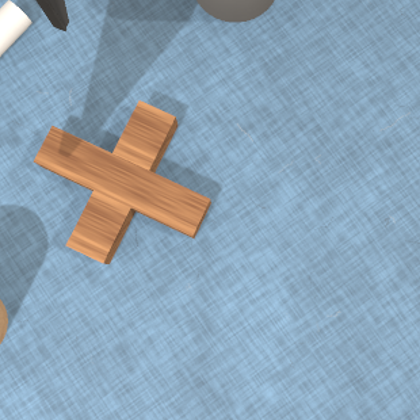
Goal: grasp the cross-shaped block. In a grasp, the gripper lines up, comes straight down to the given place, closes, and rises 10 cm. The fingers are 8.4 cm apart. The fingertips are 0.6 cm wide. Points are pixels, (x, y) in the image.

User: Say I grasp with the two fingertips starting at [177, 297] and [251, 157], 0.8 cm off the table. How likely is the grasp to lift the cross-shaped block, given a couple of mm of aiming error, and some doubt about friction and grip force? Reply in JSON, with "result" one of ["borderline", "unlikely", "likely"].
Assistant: {"result": "unlikely"}
